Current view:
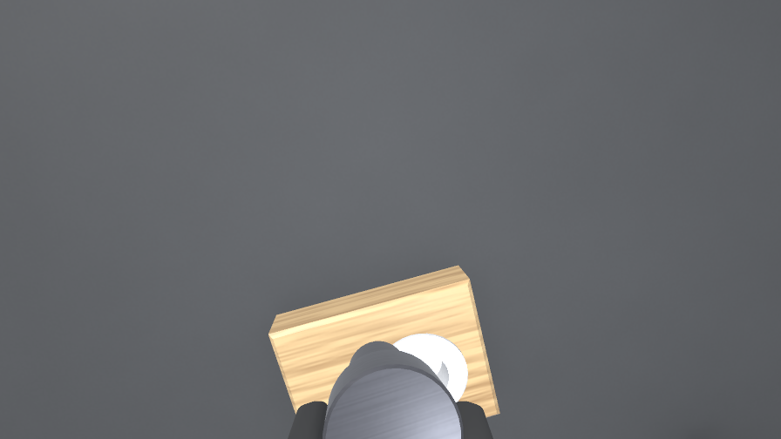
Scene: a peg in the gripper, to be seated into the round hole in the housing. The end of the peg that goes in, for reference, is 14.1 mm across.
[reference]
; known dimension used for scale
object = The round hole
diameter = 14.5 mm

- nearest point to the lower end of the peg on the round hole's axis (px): (428, 400)
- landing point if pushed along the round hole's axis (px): (375, 351)
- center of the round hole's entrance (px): (422, 379)
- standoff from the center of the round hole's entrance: 9.3 mm

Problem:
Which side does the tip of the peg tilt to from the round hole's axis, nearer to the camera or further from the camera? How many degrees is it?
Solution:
17 degrees further
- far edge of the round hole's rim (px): (427, 402)
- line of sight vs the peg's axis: 14 degrees

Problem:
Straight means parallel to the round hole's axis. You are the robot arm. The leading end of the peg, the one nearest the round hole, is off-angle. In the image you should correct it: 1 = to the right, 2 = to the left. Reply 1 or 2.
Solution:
1

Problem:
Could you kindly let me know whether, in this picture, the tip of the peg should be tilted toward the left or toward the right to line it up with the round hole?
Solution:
The tip should be tilted toward the right.

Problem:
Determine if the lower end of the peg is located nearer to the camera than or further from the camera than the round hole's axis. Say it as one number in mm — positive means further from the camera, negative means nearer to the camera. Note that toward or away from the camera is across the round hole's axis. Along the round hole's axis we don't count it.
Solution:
-10.7

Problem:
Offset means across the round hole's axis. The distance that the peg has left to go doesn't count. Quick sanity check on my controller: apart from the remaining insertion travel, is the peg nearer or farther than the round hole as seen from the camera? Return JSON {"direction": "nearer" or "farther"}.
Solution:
{"direction": "nearer"}
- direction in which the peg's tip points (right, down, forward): [-0.09, 0.11, 0.99]
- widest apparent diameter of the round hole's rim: 54 px
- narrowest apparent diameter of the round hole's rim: 48 px
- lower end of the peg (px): (377, 371)
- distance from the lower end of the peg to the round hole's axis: 15.1 mm
